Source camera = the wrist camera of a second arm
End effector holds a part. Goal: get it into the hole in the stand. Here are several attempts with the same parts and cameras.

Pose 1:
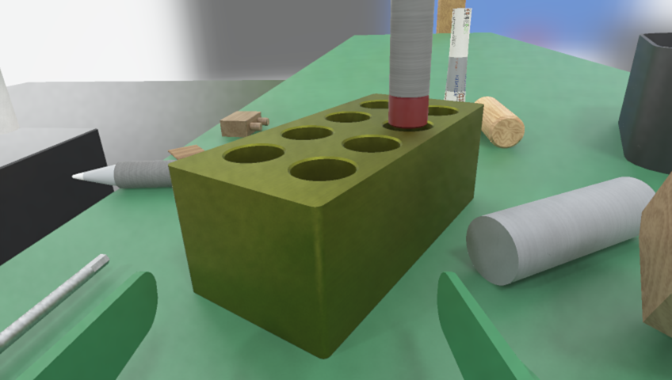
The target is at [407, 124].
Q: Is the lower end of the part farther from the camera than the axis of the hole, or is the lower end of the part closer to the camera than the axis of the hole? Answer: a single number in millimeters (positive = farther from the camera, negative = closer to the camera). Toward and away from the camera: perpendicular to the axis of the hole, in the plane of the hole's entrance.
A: 0.0
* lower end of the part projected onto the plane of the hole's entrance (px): [407, 124]

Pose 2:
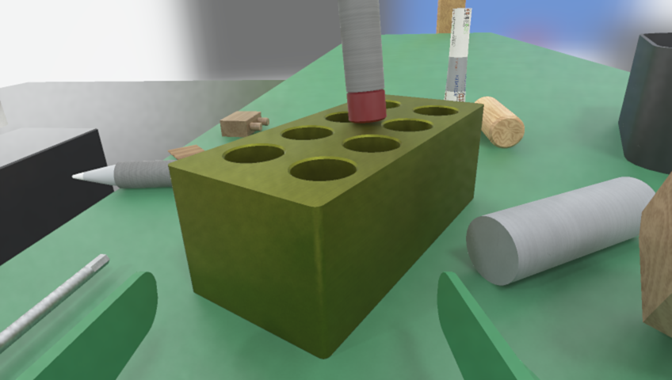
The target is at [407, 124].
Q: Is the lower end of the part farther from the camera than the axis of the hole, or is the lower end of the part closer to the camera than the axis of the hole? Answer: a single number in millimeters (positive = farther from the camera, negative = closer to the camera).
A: 3.0
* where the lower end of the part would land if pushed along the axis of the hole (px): [367, 122]

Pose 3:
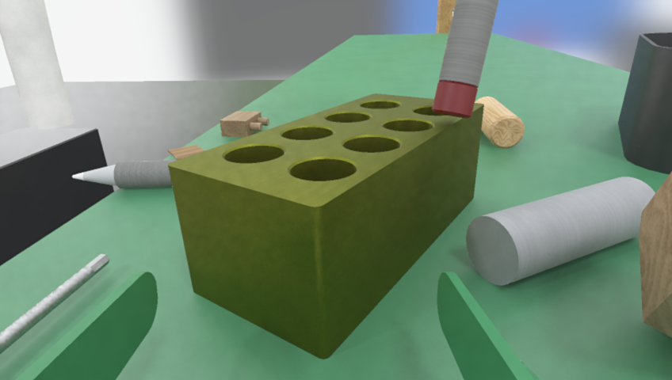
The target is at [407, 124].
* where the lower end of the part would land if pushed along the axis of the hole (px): [450, 123]

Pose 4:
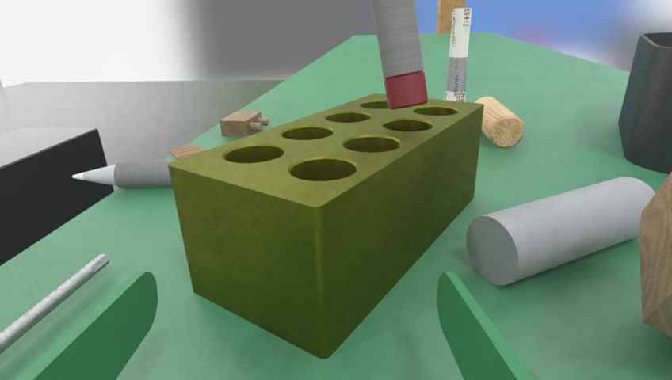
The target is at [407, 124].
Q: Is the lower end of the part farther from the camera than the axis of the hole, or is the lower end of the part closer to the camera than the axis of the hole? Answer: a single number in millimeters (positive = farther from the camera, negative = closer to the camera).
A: -3.2
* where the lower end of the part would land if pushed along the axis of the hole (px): [407, 126]

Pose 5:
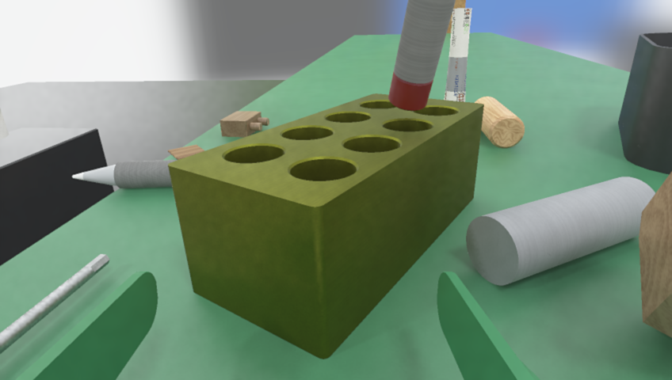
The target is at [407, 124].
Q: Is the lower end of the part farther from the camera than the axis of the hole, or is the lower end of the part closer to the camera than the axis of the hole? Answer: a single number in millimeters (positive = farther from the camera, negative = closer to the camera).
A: 2.9
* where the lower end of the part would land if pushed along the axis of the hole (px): [406, 122]

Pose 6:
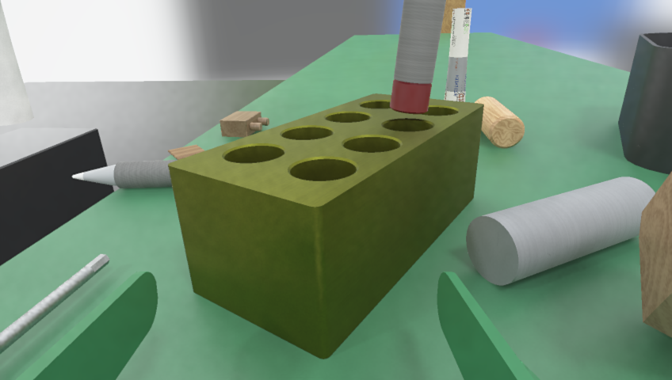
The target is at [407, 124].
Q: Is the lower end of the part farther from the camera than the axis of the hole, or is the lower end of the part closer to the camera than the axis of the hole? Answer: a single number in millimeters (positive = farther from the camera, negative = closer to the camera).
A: 7.8
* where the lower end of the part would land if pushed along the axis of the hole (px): [407, 120]

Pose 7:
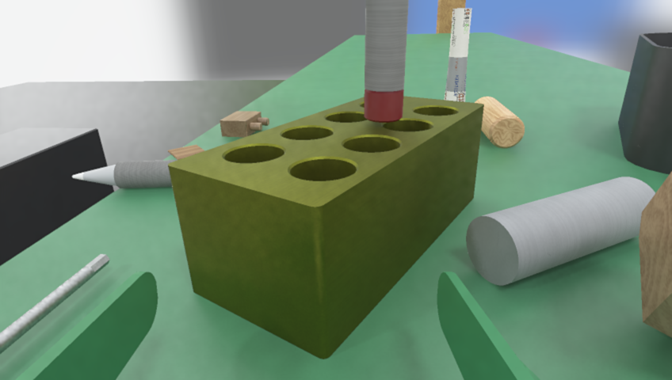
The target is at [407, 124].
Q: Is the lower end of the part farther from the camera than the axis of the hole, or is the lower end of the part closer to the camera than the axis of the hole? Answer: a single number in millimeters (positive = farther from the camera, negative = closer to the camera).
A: 1.3
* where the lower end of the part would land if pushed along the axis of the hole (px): [383, 123]

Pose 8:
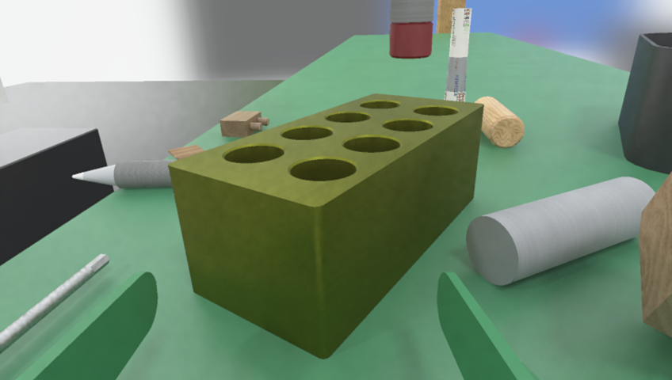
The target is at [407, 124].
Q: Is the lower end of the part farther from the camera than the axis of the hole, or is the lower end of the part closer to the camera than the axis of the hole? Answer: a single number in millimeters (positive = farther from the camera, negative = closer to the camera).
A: -1.9
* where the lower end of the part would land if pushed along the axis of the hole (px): [407, 125]
